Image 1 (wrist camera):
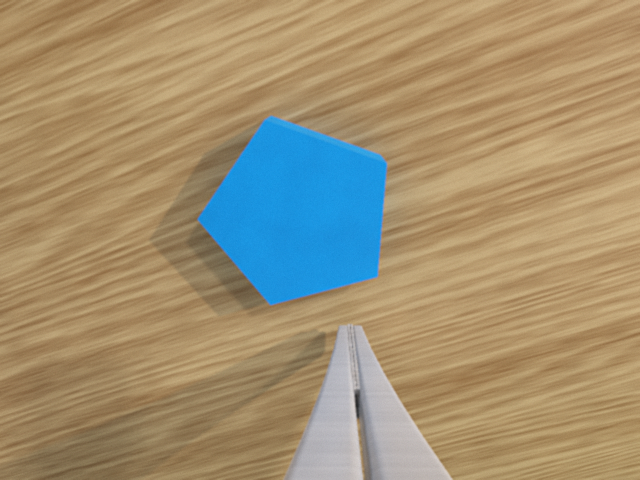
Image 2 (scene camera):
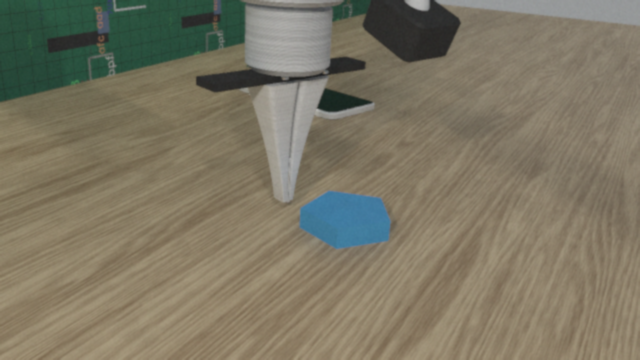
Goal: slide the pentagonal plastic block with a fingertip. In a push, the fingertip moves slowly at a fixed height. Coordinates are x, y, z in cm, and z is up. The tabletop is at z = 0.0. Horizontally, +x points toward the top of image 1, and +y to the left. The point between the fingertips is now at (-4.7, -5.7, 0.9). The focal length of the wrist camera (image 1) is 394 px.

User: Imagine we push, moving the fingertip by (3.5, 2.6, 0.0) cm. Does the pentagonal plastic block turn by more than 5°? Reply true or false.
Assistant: true
